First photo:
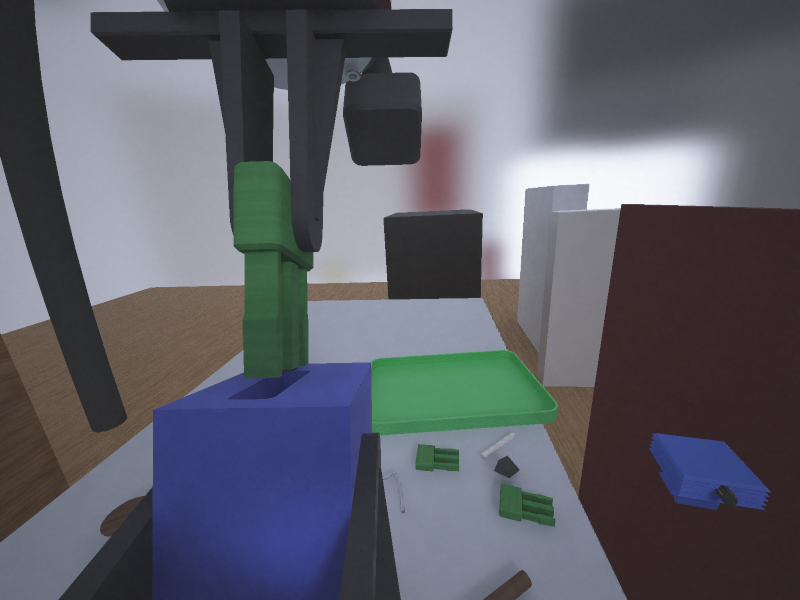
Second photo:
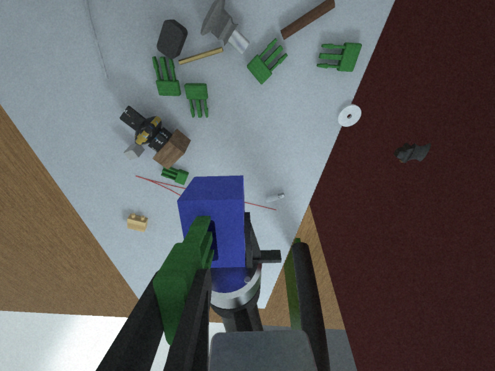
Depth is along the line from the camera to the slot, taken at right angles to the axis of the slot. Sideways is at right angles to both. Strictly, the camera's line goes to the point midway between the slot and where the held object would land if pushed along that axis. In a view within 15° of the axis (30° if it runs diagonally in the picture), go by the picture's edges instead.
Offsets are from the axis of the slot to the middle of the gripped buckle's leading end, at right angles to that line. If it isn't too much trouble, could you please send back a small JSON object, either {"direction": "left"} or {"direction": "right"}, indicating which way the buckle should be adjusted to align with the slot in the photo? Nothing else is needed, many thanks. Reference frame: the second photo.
{"direction": "right"}
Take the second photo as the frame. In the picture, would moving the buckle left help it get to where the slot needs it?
No
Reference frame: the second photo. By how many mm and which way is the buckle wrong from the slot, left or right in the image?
2.5 mm left
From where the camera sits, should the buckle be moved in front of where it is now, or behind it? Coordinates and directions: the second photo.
behind
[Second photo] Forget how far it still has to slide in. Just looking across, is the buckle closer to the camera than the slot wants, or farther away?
closer
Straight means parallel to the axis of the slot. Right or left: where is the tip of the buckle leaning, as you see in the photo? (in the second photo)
right
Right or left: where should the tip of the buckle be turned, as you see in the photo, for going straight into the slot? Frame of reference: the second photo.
left
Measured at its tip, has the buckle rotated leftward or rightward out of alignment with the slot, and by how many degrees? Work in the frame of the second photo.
Rightward, 2°
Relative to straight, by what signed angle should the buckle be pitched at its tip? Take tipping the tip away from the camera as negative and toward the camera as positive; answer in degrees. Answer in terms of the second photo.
+3°
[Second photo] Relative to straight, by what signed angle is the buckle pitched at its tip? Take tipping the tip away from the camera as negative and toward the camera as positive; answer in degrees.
-3°
